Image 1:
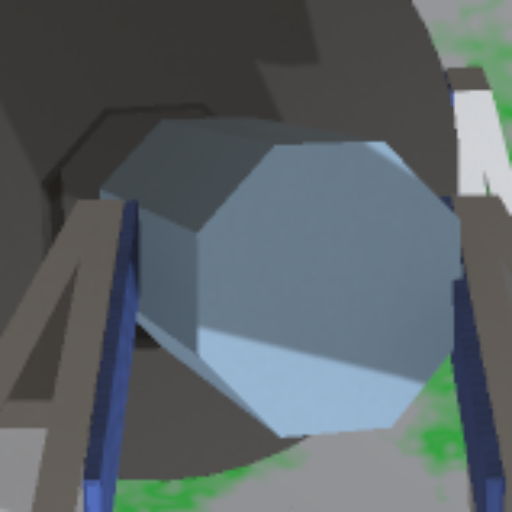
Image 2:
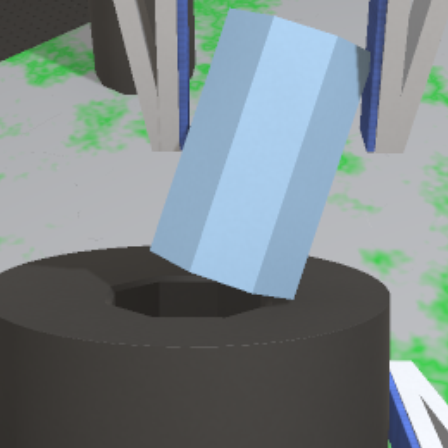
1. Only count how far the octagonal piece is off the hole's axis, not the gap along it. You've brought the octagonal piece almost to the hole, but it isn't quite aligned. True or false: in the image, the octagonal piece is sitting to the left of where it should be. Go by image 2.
False

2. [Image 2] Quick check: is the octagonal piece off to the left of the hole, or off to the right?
It's off to the right.

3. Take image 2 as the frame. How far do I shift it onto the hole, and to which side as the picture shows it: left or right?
5 mm to the left

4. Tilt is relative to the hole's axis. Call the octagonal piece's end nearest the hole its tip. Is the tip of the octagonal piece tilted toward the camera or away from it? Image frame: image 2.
toward

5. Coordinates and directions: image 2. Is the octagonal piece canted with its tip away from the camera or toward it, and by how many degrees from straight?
Tip toward the camera, 3°

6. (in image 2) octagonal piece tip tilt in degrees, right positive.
-18

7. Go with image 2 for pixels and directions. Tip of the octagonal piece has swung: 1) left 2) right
1
